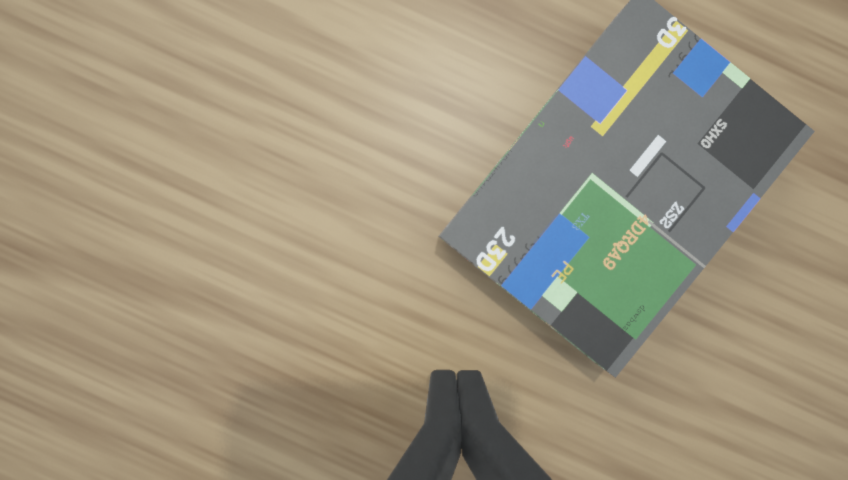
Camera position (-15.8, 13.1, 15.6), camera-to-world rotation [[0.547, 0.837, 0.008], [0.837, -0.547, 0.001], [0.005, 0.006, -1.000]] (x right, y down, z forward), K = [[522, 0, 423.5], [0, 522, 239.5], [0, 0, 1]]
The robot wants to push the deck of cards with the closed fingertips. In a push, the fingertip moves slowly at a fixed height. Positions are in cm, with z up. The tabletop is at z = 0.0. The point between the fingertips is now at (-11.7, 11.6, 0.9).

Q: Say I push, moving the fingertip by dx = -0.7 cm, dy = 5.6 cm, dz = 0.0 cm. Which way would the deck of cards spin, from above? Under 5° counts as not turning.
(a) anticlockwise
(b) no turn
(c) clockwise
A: a
